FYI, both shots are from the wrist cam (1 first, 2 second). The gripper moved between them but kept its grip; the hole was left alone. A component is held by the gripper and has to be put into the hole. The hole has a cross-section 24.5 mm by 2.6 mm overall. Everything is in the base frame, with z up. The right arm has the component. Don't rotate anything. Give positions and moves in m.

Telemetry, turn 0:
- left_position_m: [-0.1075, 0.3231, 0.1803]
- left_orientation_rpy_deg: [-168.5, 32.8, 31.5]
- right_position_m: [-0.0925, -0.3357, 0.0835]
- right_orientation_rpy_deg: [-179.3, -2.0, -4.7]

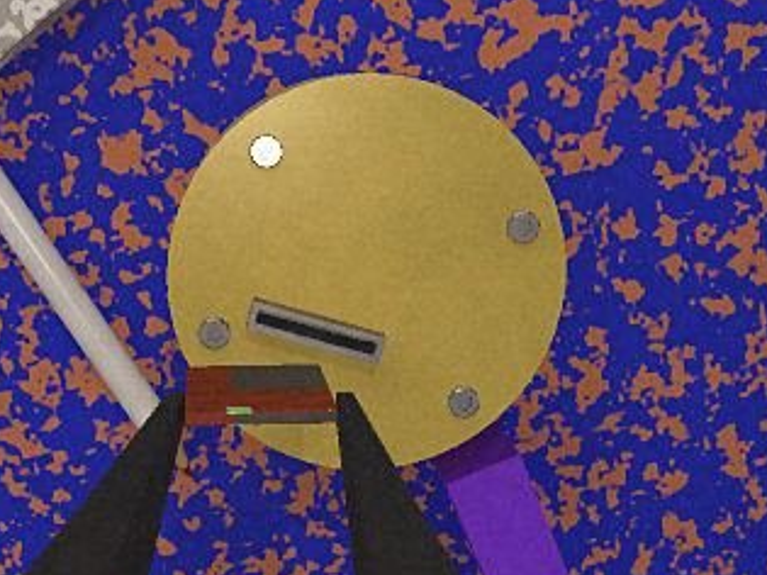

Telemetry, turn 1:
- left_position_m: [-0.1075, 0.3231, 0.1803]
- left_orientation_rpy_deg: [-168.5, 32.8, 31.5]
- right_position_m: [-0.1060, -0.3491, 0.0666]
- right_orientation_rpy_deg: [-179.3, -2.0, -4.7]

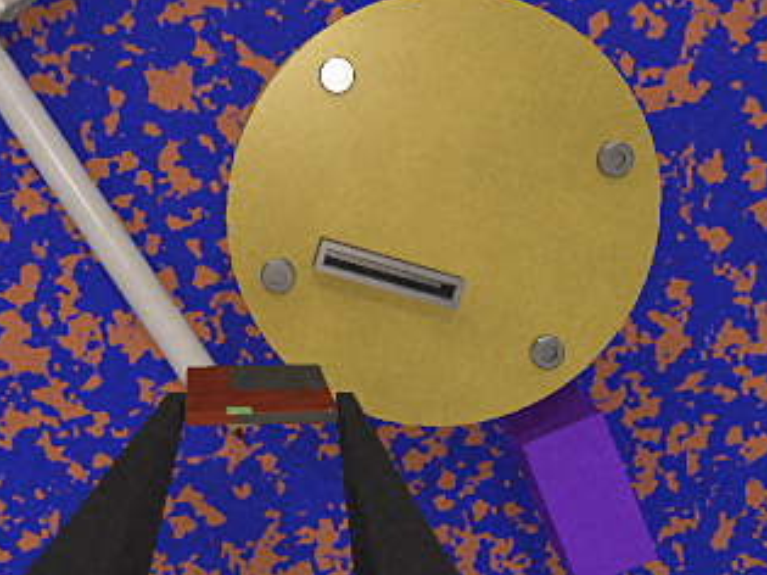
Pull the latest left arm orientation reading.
[-168.5, 32.8, 31.5]

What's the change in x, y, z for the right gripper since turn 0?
[-0.0135, -0.0134, -0.0169]

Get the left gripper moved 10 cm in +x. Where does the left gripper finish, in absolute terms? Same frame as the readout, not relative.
[-0.0075, 0.3231, 0.1803]
